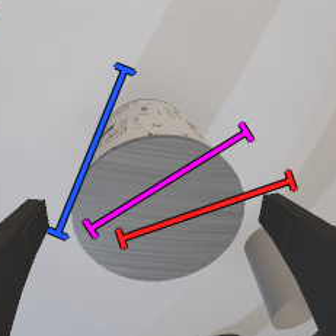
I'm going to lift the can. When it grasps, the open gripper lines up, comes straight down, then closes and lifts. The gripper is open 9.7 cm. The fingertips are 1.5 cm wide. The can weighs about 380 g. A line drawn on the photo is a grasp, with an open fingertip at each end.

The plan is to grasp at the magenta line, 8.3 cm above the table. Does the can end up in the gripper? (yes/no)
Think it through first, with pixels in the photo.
Open fingertips: (90, 228) and (246, 132)
Way in: clear.
The fingers overlap it by 2.7 cm from their tips.
Width at the pads: 7.3 cm
Once gripped, the pads press on it head-on.
Weight: about 380 g
Center of mass: (151, 171), 0.0 cm horizontally from the middle of where it's gripped
The pads can hold that.
Answer: yes
